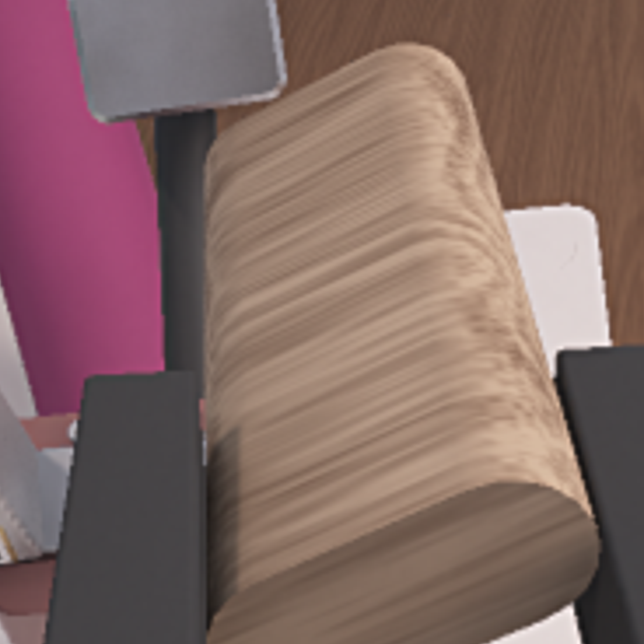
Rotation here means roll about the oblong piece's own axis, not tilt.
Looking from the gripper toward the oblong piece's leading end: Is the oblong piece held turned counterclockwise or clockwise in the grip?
counterclockwise
